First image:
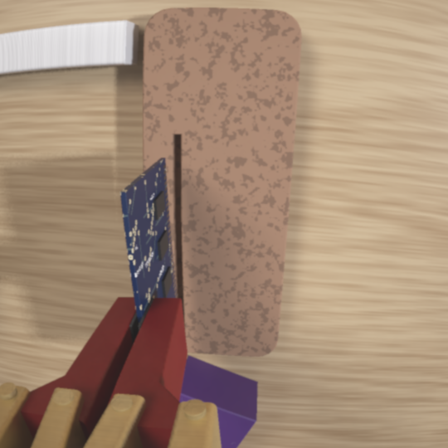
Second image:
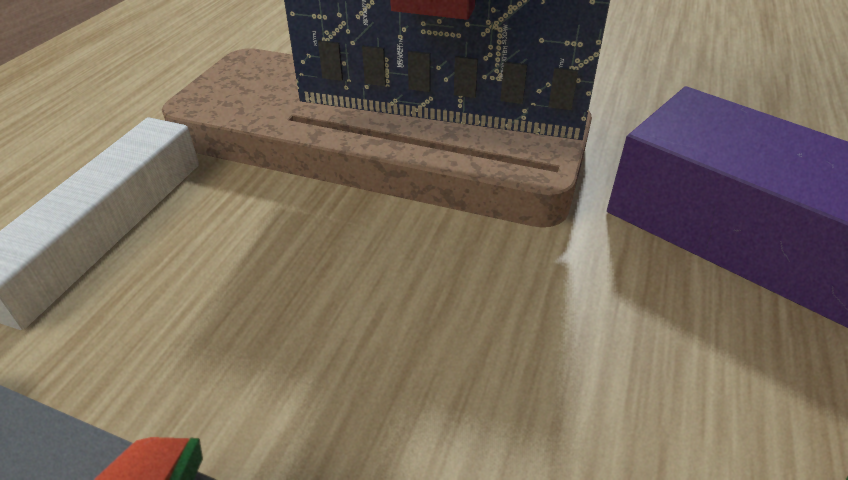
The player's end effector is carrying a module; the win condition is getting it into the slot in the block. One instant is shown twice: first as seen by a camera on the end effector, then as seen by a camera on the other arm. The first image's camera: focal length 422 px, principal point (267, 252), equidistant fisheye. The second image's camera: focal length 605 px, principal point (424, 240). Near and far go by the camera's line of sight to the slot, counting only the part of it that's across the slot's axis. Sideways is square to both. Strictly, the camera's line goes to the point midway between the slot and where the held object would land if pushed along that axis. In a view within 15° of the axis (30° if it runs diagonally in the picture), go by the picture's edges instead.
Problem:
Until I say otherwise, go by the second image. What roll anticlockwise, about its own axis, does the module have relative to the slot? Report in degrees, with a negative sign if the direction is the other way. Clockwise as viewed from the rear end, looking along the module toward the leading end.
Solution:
3

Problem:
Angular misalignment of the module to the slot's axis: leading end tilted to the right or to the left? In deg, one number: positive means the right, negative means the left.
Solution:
0

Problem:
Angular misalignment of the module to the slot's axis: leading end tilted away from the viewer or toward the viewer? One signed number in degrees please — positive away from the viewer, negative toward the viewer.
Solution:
-1

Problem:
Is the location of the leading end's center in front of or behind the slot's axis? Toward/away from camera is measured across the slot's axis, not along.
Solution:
In front

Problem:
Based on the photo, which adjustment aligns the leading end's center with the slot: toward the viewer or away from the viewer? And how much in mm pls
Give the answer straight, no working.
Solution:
2 mm away
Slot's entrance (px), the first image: (177, 249)
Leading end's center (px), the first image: (172, 273)
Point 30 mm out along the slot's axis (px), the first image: (161, 284)
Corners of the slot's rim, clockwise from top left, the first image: (172, 136), (181, 136), (185, 341), (178, 341)
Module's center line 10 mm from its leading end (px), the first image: (167, 285)
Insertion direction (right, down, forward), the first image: [0.00, -0.40, 0.92]
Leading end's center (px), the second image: (434, 119)
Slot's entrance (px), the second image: (416, 141)
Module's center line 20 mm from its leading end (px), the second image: (435, 58)
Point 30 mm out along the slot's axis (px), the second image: (416, 55)
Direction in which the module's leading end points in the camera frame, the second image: [0.00, 0.75, 0.66]
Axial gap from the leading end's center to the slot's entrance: 10 mm
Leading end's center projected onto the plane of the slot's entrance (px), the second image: (434, 145)
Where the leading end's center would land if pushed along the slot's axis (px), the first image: (177, 263)
